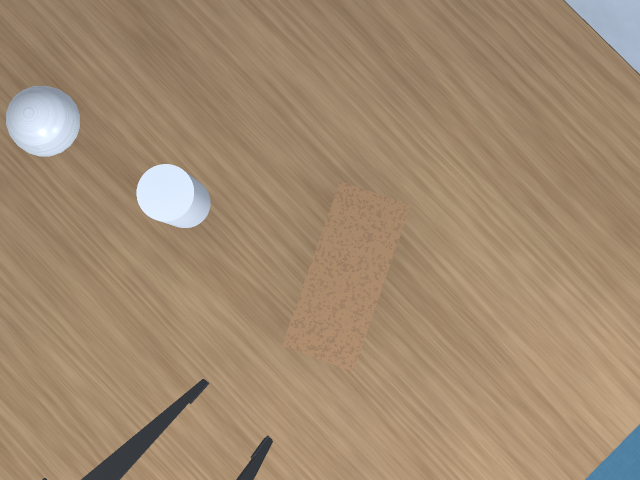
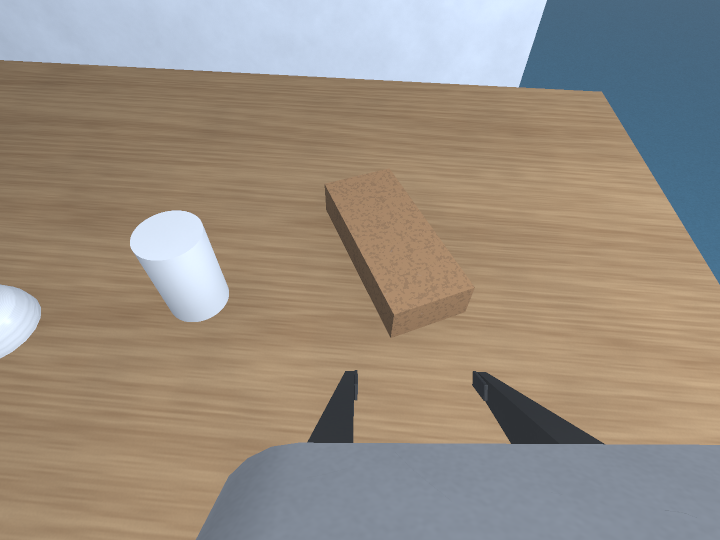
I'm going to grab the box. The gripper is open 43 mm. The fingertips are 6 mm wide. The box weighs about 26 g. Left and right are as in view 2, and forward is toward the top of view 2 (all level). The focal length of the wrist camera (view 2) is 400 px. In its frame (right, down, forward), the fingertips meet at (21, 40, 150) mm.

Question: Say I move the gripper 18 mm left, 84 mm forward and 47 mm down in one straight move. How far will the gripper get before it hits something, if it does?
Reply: About 53 mm
